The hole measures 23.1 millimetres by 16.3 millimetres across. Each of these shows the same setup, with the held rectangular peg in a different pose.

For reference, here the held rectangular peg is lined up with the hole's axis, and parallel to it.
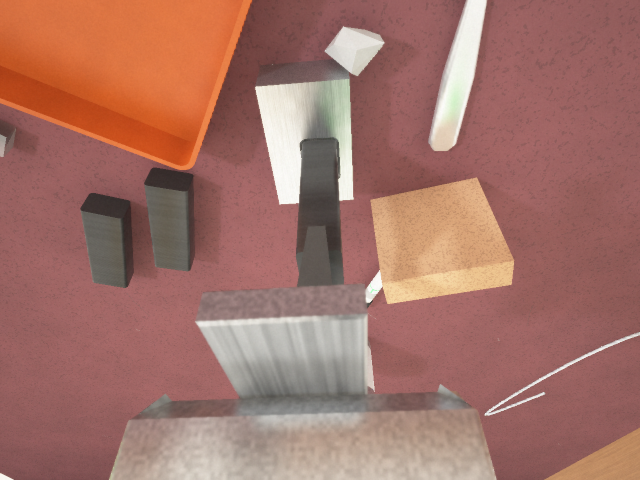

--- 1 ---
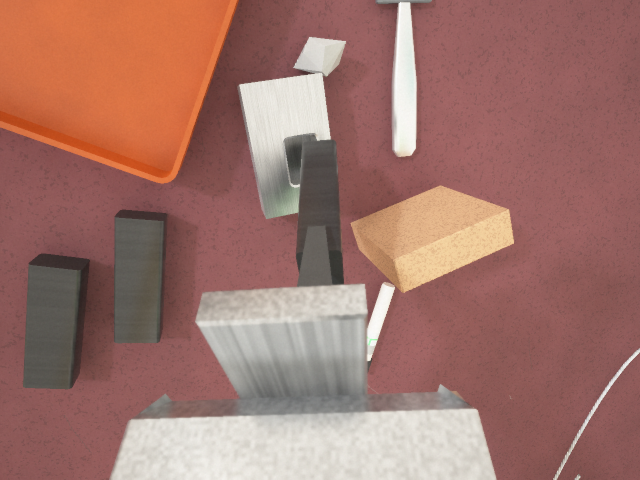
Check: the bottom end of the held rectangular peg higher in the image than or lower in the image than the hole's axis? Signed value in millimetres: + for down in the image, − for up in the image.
-1

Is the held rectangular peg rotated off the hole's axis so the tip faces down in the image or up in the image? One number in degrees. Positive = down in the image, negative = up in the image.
-28
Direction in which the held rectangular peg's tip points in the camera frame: [0.00, -0.72, 0.69]

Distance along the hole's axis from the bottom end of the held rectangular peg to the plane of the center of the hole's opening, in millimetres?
Hard to tell from nearly end-on: about 6 to 27 mm. A side view would help.
